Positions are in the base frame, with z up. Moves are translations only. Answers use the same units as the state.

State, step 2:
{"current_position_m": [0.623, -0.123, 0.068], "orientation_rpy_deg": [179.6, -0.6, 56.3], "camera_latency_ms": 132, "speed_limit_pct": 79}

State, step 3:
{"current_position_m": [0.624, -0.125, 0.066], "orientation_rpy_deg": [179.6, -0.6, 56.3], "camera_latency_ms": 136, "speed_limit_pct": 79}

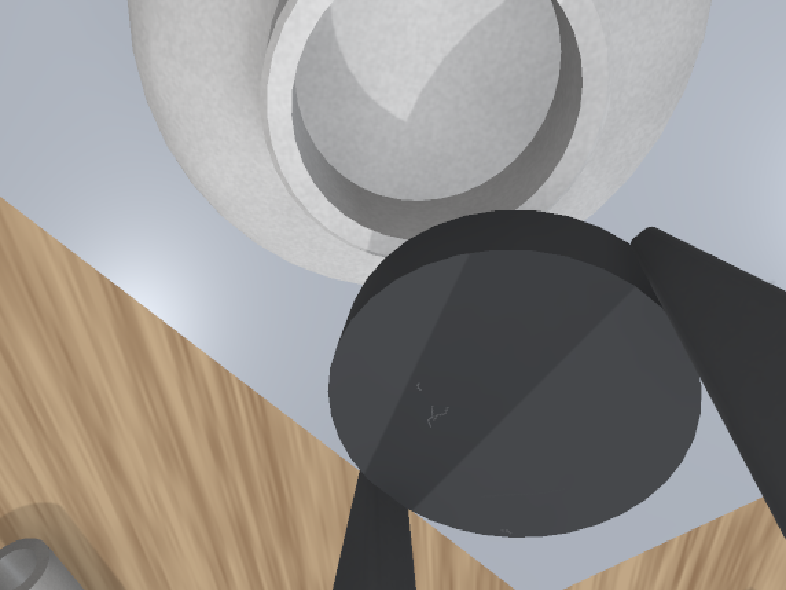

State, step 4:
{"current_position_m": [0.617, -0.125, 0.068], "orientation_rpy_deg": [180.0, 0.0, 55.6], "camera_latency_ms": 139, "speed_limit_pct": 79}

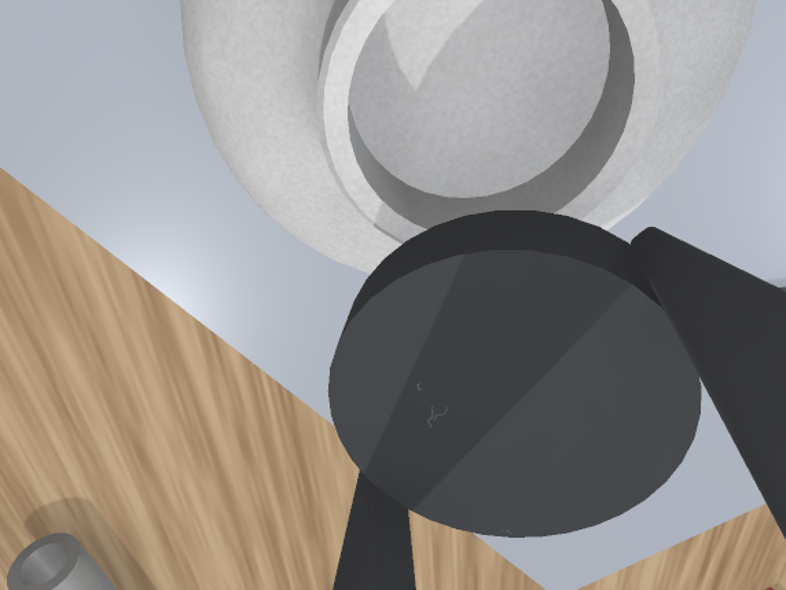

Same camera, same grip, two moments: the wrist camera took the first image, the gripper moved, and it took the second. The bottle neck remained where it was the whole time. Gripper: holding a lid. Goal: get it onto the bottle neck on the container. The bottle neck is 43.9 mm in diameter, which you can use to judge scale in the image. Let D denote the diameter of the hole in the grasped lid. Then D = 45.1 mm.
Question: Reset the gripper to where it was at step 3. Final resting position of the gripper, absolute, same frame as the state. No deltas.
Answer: [0.624, -0.125, 0.066]
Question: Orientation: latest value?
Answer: [180.0, 0.0, 55.6]
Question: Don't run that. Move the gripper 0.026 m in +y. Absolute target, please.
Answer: [0.617, -0.099, 0.068]
